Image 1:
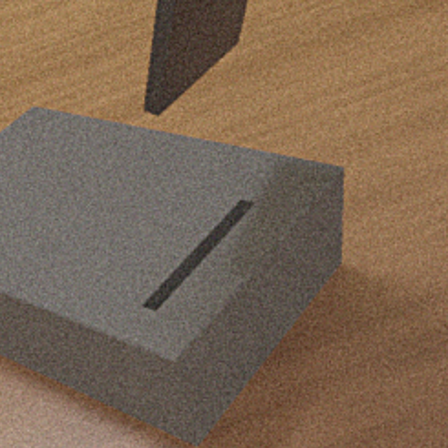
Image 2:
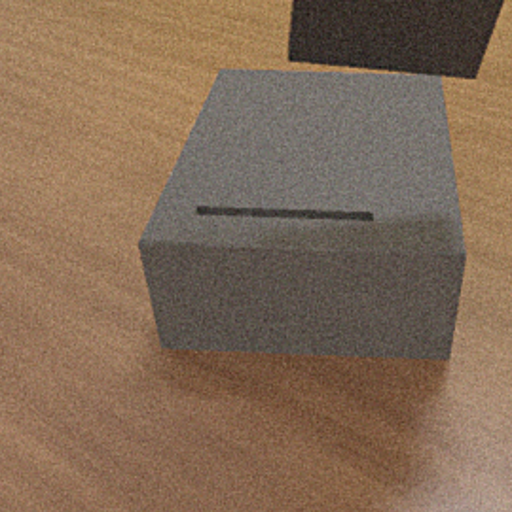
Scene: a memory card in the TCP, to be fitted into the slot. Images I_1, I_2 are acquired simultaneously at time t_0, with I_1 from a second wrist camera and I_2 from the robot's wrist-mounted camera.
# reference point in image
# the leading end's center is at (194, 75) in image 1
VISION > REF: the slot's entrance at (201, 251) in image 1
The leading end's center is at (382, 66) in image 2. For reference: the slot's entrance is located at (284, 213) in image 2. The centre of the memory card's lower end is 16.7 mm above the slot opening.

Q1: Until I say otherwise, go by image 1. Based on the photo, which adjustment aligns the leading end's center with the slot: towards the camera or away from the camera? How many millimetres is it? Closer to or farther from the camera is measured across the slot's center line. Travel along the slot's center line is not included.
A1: Towards, 13.9 mm

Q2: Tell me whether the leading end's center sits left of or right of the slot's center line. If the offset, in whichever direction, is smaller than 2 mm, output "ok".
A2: Right

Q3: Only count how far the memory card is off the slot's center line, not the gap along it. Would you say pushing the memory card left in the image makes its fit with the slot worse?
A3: No

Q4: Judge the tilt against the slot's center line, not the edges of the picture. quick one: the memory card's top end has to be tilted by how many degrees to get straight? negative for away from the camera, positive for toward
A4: -3°

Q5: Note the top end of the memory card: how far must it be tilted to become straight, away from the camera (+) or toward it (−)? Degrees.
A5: 3°

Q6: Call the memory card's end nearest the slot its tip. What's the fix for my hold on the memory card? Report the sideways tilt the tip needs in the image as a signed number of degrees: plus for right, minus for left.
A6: 19°

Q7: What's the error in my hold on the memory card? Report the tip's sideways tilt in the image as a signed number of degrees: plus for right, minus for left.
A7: -19°

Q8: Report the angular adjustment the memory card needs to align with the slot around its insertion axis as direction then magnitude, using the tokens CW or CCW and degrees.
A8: CW 9

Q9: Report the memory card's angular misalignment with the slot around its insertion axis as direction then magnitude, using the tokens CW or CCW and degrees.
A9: CCW 9
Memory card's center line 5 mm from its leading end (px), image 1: (201, 34)
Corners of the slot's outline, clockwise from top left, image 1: (241, 199), (256, 202), (155, 311), (141, 305)
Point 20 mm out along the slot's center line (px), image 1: (175, 107)
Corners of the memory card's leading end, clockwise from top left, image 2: (286, 51), (472, 69), (475, 80), (287, 62)
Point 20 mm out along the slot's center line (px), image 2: (276, 52)
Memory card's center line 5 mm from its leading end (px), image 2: (391, 27)
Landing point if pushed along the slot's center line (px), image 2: (376, 193)
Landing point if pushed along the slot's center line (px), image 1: (211, 190)

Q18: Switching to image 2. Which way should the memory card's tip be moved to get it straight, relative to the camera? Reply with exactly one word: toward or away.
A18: toward
